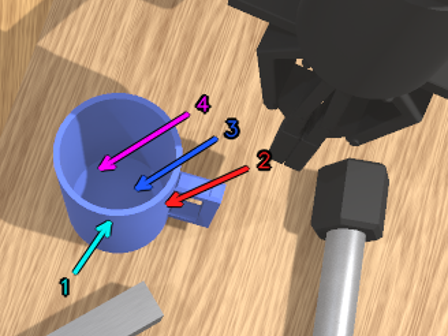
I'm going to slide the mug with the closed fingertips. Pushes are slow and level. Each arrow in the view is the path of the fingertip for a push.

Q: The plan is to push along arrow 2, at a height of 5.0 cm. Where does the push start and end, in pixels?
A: From (246, 168) to (168, 203)

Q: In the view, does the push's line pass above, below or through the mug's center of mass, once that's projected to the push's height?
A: Below it

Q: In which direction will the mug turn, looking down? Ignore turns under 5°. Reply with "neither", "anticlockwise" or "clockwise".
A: clockwise
